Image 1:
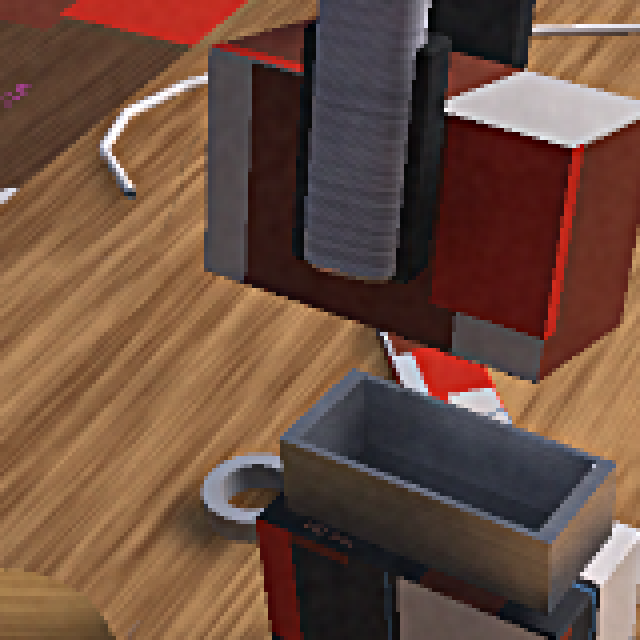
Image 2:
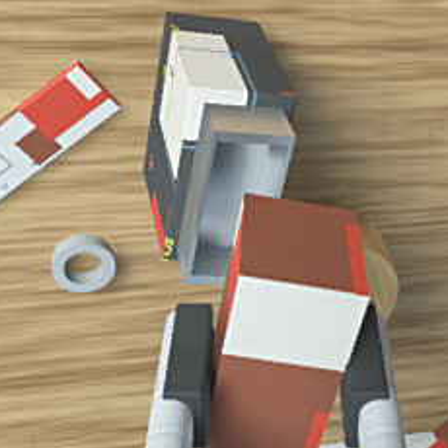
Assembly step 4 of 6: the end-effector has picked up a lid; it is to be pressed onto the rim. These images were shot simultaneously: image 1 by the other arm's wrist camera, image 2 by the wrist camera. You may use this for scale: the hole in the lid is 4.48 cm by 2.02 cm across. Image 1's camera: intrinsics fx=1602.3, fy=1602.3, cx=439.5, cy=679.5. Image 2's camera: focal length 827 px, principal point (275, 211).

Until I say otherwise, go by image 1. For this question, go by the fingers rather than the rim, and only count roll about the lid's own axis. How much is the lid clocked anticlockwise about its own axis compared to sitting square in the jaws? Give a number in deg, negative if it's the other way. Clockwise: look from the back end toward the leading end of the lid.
-11
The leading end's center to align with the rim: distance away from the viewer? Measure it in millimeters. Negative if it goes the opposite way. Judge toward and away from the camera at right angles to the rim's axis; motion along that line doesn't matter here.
2
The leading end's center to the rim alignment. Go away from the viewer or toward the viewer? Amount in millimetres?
2 mm away
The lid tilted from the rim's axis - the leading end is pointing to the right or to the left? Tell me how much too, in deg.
8° left
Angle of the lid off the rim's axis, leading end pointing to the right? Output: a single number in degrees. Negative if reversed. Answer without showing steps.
-8
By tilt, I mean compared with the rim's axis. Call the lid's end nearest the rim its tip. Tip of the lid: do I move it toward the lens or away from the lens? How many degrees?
Away from the lens, 12°
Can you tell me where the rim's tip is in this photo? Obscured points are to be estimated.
(446, 450)
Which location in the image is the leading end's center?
(412, 299)
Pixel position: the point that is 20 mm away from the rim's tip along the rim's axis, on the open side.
(443, 328)
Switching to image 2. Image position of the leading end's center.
(277, 292)
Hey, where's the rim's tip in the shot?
(237, 213)
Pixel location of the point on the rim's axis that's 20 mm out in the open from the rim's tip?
(255, 266)
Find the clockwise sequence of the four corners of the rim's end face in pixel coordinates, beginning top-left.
(213, 130), (295, 136), (257, 284), (184, 283)
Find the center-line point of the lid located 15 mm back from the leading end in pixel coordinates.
(277, 340)
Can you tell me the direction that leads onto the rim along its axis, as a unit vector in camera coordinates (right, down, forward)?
[-0.23, -0.58, 0.78]
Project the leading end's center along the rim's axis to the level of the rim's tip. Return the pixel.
(251, 221)
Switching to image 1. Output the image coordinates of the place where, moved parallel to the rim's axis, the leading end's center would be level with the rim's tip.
(418, 461)
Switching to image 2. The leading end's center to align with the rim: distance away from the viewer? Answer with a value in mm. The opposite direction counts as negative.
-4
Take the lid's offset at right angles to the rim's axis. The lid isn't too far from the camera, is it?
Yes, it is.
